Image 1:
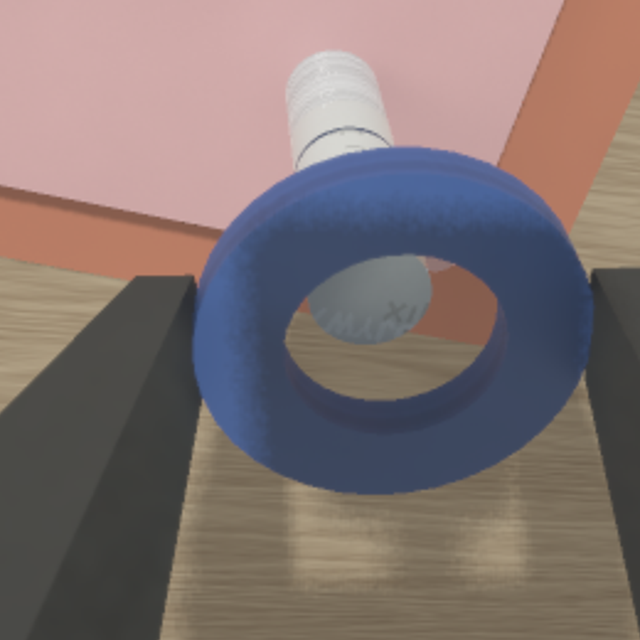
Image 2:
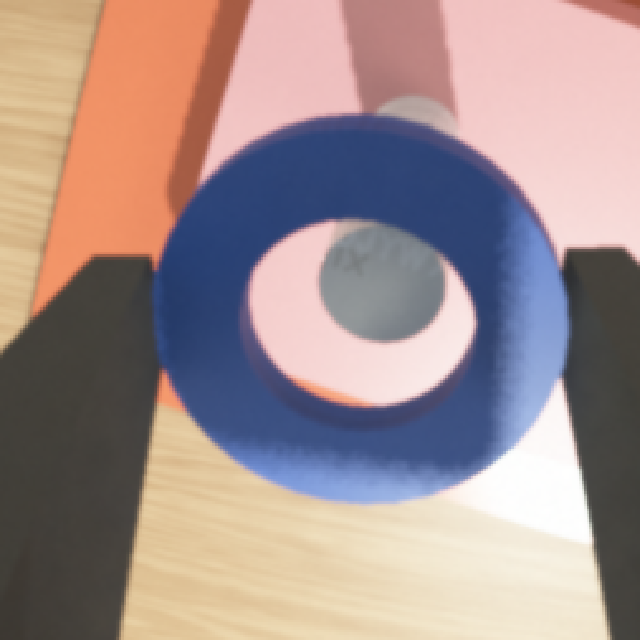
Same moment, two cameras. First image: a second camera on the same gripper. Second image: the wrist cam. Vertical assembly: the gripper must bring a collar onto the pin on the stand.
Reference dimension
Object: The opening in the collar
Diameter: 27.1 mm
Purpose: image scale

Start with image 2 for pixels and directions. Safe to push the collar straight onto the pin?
Yes. It's lined up and straight, so push it straight on.
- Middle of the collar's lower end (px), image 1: (390, 317)
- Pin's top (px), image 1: (370, 295)
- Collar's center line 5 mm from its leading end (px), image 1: (395, 341)
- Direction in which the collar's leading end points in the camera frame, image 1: [-0.11, -0.54, 0.83]
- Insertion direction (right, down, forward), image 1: [-0.11, -0.54, 0.83]
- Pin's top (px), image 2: (382, 285)
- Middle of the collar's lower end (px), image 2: (362, 306)
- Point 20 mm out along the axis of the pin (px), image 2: (365, 360)
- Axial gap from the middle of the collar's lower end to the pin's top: 5.5 mm
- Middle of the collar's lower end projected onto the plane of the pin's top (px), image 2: (366, 288)
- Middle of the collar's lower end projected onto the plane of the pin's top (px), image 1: (384, 291)
